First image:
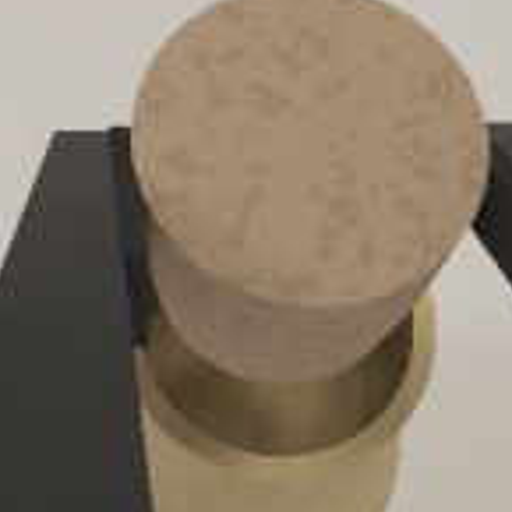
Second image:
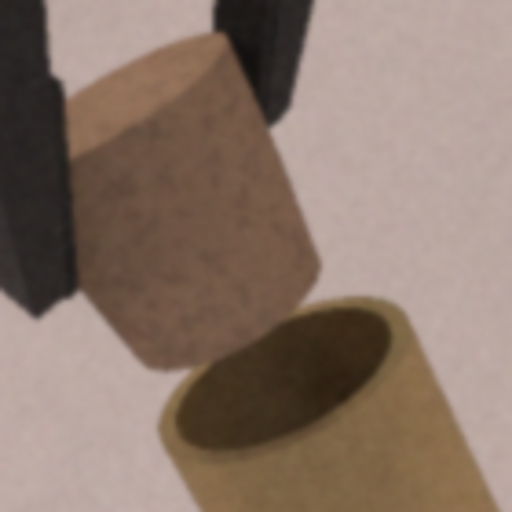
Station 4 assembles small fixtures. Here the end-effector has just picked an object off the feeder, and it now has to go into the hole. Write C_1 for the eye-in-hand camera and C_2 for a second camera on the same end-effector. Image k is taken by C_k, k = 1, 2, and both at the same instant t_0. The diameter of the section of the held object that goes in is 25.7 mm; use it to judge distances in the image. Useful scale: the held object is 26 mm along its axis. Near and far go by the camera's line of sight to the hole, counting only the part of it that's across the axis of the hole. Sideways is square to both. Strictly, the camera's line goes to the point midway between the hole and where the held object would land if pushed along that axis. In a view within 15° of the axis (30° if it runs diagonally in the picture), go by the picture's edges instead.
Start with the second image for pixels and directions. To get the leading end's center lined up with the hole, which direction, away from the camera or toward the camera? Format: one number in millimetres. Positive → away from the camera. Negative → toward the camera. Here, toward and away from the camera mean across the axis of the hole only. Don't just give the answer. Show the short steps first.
The second image: leading end at x=227, y=307, hole at x=281, y=375
The first image: leading end at x=278, y=262, hole at x=275, y=318
Let g be the gap along the axis, d the offset away from the second image's camera, and s the offset to the right in the second image
s ≈ -1.7 mm
In the second image it looks 9.1 mm out along the axis: 0.9 g + 0.44 d = 9.1
In the first image it looks 4.7 mm out along the axis: 0.34 g + 0.93 d - 0.1 s = 4.7
Solving: g = 9.4 mm, d = 1.4 mm
Answer: -1.4

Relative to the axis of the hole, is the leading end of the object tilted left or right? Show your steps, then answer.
Leading end at x=227, y=307
20 mm back along its center line: x=136, y=152
If it were straight, that would be at x=143, y=148
The difference has a component of 7.7 px left
At about 9.73 px/mm, that's 7.7 / 9.73 = 0.8 mm
Its tail end leans asin(0.8 / 20) = 2° that way, so its leading end points right
Answer: Right

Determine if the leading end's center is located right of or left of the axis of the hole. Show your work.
Leading end at x=227, y=307, hole at x=281, y=375
Gap along the axis ≈ 9.6 mm
Pushed straight in, it lands at x=264, y=377
Its miss has a component of 15.5 px left
Scale that way ≈ 9.1 px/mm
Offset = 15.5 / 9.1 = 1.7 mm
Answer: Left
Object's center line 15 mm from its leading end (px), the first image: x=295, y=194
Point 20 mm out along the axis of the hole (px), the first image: x=305, y=241
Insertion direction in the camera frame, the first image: [-0.04, 0.44, 0.90]
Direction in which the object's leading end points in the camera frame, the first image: [0.00, 0.46, 0.89]
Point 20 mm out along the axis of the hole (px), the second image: x=200, y=222
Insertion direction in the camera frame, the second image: [0.45, 0.82, 0.35]
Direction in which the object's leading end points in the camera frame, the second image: [0.49, 0.80, 0.34]
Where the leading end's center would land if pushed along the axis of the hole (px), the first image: x=265, y=298
